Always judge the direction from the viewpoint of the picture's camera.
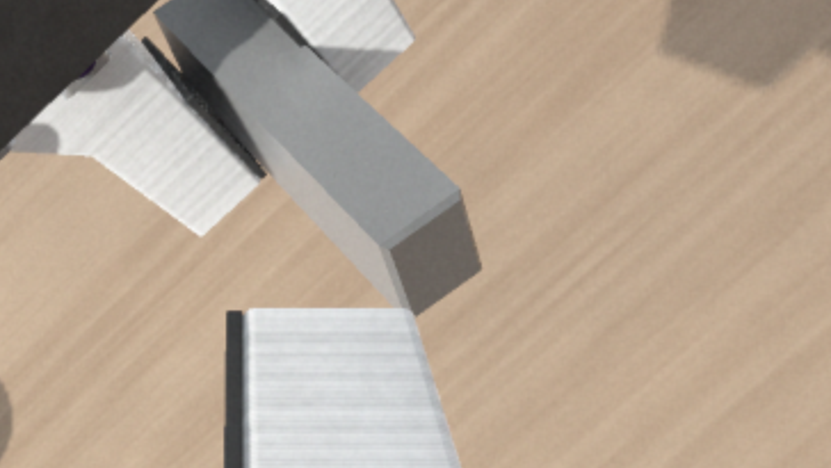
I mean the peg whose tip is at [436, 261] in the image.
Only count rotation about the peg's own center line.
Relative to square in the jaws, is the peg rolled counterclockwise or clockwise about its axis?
clockwise
